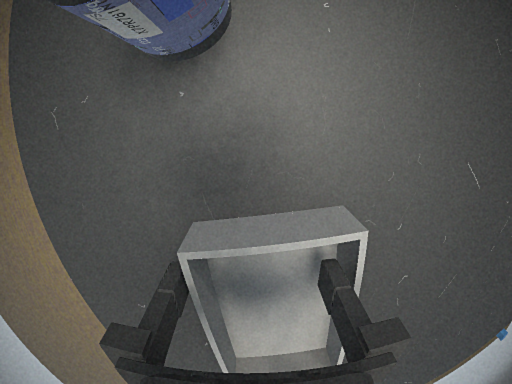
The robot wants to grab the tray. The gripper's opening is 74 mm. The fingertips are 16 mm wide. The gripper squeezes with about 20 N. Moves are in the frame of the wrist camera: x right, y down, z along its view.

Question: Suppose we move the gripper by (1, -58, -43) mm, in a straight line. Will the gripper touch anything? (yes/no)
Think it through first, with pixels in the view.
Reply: Path of the gripper's tip: (253, 276) to (255, 157)
Height above the table: 22 mm to 46 mm
After 19 mm, a finger hits the tray at (336, 242).
Answer: yes
